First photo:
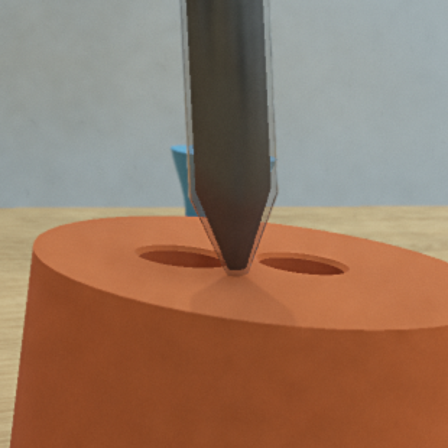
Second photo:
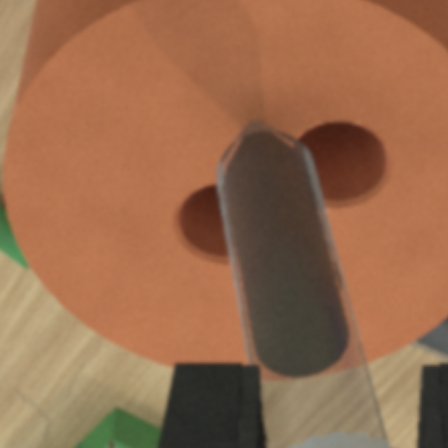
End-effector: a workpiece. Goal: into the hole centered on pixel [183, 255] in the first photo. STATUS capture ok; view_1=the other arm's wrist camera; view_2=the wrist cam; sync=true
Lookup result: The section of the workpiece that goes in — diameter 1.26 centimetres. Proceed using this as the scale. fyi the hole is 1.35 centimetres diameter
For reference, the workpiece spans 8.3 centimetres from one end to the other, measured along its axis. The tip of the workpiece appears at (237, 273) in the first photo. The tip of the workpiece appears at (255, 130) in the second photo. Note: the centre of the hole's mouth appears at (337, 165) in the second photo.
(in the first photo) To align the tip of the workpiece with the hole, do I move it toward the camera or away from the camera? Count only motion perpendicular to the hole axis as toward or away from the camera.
Away
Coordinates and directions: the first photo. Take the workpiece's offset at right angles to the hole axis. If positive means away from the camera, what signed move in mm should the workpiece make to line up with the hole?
+9.7 mm
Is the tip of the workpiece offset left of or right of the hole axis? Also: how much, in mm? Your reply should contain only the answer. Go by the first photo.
Right, 8.1 mm
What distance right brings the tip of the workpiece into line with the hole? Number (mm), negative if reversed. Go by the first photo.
-8.1
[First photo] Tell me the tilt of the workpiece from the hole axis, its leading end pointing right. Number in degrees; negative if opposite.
9
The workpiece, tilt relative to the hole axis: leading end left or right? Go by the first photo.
Right
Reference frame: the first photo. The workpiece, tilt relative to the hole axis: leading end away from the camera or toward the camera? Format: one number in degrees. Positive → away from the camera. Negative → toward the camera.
3
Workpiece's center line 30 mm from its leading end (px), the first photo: (227, 62)
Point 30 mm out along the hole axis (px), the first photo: (206, 59)
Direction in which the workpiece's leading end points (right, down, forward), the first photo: [0.04, 1.00, 0.08]
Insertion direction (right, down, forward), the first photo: [-0.12, 0.99, 0.01]
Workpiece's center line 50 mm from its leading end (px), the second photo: (306, 363)
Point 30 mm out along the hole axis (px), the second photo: (342, 317)
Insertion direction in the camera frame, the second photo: [-0.02, -0.74, 0.67]
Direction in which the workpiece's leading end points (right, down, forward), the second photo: [-0.15, -0.65, 0.74]
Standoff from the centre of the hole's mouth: 0.4 mm
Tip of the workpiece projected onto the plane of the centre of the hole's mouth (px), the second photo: (255, 128)
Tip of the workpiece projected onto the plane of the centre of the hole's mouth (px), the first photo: (237, 276)
